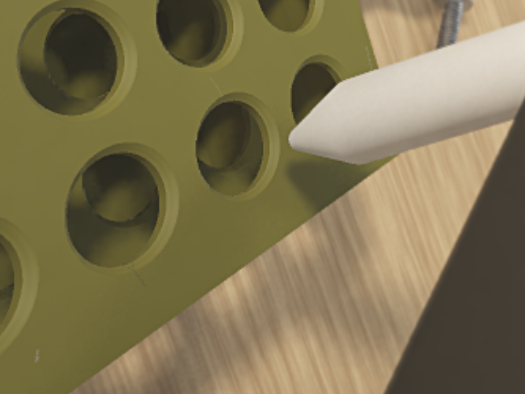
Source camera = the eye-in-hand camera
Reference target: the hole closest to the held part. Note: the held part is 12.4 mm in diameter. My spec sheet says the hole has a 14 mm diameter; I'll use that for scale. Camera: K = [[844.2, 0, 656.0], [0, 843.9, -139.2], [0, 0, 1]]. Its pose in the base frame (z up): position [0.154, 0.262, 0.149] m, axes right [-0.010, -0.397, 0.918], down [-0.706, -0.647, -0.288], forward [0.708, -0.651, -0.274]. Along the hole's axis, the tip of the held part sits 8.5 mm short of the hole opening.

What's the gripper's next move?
Tilt the held part's back end 3° toward the bottom of the picture, pivoting on its tip. Move the held part 1 mm toward the top of the picture and 2 mm to the near side. Then slide it straight in.
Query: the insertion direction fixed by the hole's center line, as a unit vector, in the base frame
[0.00, 0.00, -1.00]
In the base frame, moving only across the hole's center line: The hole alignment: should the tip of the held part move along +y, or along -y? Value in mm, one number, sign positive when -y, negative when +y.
-2
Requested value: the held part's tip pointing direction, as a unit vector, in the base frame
[-0.04, -0.04, -1.00]
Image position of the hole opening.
(240, 145)
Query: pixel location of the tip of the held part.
(296, 139)
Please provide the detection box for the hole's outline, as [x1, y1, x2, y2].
[201, 99, 274, 194]
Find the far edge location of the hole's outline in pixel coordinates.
(274, 137)
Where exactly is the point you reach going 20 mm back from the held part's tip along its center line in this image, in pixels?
(405, 105)
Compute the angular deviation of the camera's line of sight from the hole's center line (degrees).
45
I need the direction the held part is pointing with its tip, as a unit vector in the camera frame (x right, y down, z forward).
[-0.90, 0.34, 0.27]
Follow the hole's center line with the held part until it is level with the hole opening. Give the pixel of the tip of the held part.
(252, 150)
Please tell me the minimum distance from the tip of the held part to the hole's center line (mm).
2
